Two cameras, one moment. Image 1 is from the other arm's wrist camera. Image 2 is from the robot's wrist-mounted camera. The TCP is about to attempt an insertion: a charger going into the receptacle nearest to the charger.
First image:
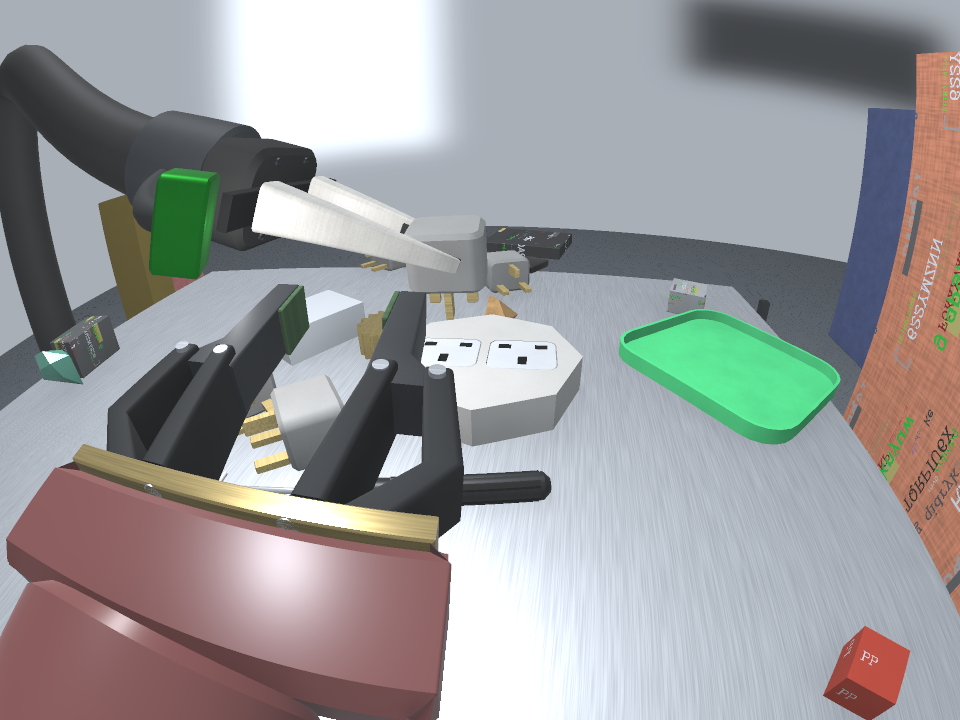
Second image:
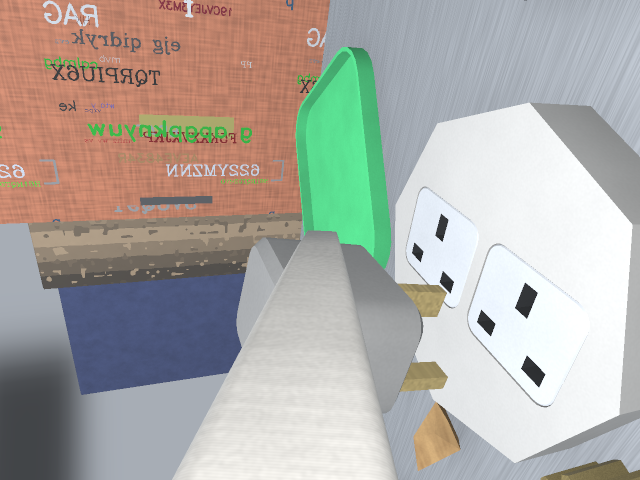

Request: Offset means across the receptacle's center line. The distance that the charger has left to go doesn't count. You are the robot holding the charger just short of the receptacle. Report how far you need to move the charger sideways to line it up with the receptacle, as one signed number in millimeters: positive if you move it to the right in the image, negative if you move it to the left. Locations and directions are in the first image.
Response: -5.5 mm
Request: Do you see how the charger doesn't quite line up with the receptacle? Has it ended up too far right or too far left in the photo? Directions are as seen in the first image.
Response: It's ended up too far right.
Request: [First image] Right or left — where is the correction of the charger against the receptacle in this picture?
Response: Left
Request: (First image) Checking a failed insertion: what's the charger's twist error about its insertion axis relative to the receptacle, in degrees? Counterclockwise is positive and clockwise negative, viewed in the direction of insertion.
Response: 2.6°
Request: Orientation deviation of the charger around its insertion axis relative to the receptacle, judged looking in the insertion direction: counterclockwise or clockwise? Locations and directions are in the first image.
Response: counterclockwise
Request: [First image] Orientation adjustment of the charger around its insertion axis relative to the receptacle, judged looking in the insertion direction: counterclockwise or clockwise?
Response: clockwise
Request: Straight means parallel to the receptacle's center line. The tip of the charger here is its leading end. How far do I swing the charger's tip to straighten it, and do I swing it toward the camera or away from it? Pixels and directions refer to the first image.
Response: 8.7°, toward the camera
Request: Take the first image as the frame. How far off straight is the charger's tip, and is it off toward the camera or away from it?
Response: 8.7°, away from the camera
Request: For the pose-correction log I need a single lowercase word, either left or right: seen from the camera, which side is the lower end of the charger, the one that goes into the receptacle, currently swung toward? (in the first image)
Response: right
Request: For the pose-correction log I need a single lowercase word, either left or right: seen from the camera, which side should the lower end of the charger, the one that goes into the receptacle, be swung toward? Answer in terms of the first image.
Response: left
